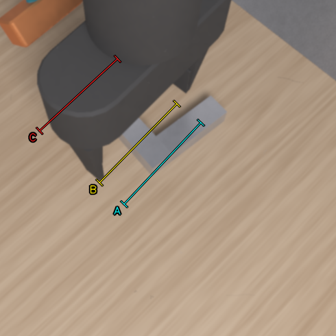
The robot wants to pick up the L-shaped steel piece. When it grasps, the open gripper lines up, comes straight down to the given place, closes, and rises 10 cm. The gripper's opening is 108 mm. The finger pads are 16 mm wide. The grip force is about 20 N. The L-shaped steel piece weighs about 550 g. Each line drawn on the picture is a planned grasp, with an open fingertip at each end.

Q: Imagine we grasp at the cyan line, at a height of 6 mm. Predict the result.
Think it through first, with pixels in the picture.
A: Open fingertips: [124, 204] and [200, 122]
Way in: a finger hits the L-shaped steel piece at [197, 110].
Answer: A finger hits the L-shaped steel piece on the way in.
